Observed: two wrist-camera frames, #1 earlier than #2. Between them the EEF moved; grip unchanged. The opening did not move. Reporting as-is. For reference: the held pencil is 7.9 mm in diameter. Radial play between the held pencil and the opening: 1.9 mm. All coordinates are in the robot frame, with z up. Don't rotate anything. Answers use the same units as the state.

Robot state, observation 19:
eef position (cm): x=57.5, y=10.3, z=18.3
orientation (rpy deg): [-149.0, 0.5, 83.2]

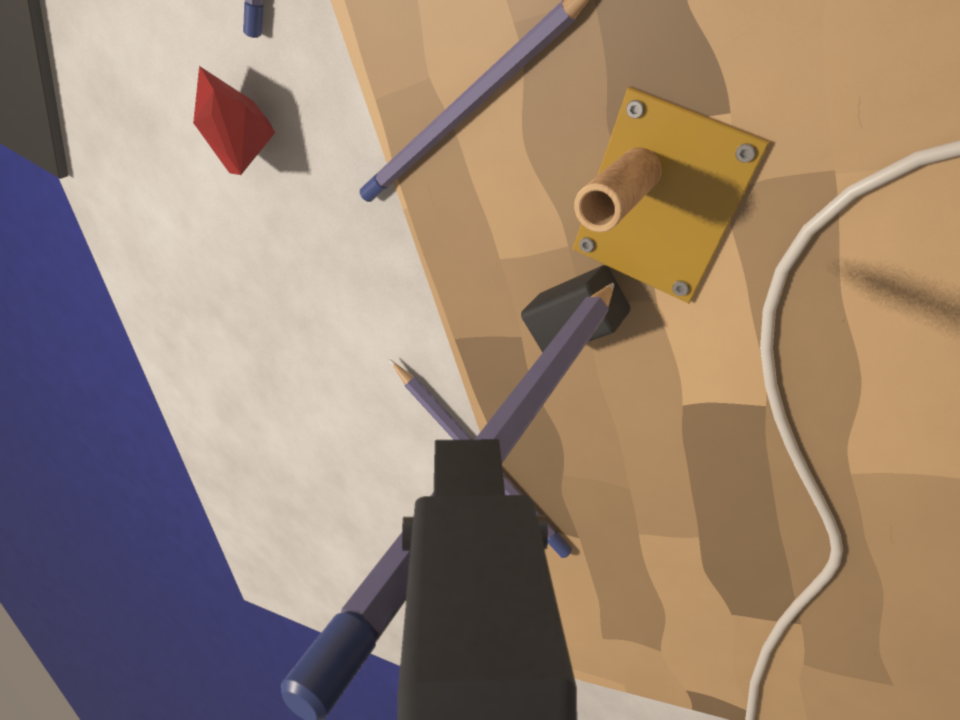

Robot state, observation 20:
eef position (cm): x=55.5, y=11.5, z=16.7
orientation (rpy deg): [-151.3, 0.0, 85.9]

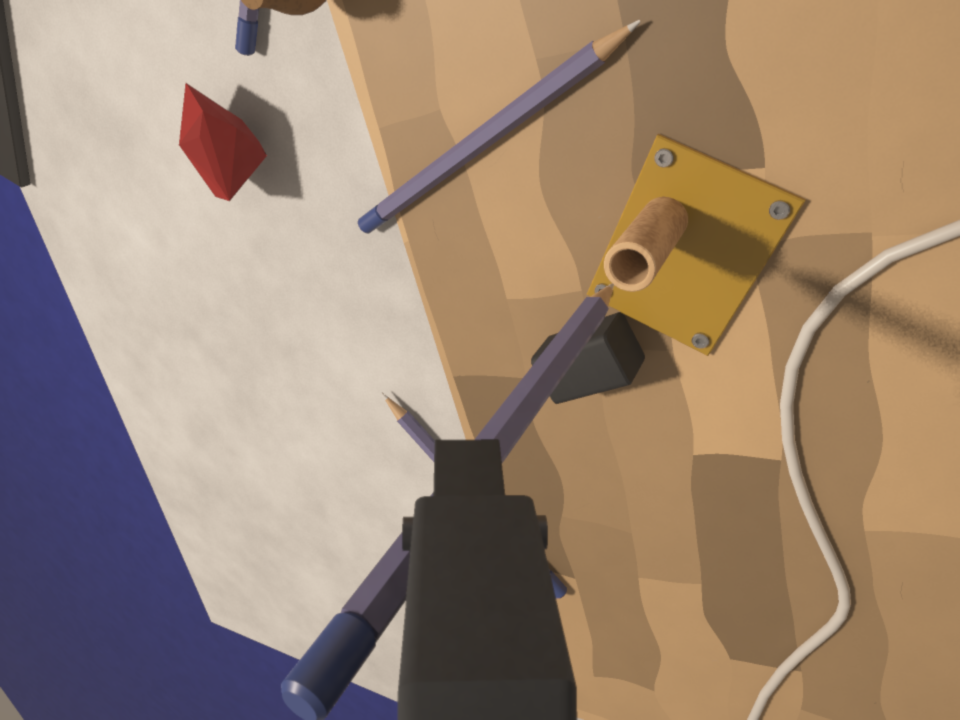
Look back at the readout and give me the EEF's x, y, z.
x=55.5, y=11.5, z=16.7
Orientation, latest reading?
[-151.3, 0.0, 85.9]
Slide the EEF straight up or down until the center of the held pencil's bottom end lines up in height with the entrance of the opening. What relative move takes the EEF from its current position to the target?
x=0.0, y=0.0, z=-1.3
